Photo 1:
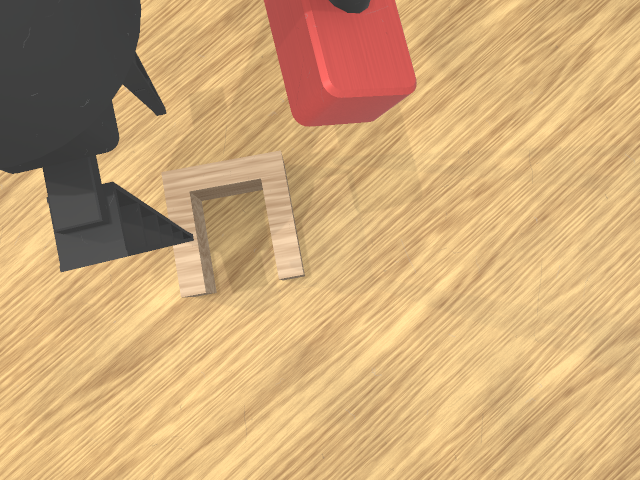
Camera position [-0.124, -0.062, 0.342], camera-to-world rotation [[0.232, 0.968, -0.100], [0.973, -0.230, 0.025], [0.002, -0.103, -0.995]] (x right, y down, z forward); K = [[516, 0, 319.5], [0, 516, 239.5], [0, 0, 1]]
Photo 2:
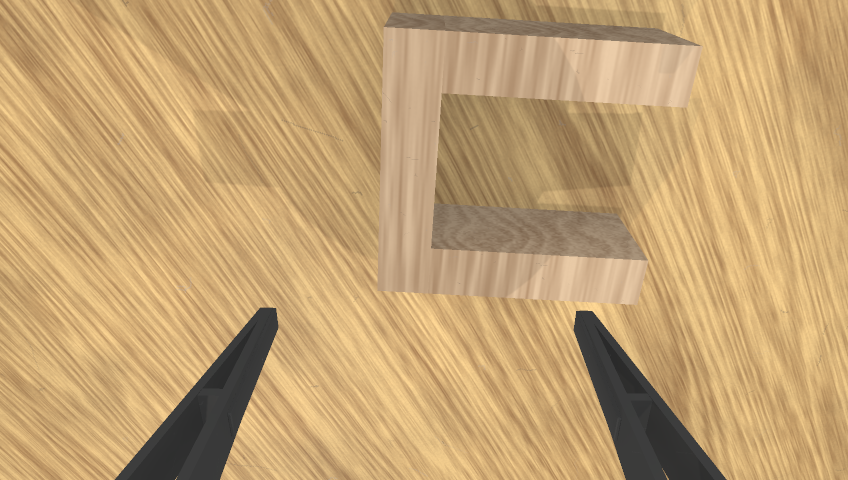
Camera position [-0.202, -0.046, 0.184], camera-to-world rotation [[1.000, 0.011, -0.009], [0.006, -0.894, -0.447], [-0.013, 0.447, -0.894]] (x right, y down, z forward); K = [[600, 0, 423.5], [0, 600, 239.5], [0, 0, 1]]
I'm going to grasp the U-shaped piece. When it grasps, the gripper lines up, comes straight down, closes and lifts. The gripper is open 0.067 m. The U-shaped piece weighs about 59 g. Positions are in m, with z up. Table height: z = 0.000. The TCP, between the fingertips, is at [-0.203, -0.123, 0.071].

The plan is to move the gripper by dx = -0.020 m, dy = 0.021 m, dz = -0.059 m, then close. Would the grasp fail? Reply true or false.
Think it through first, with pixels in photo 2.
Open fingertips: [247, 147] and [472, 148]
Their height above the table: 0.013 m
Way in: clear.
The fingers overlap it by 0.020 m from their tips.
Width at the pads: 0.014 m
Once gripped, the pads press on it head-on.
Weight: about 59 g
Center of mass: [492, 159], 0.025 m horizontally from the middle of where it's gripped
The pads can hold that.
Answer: false
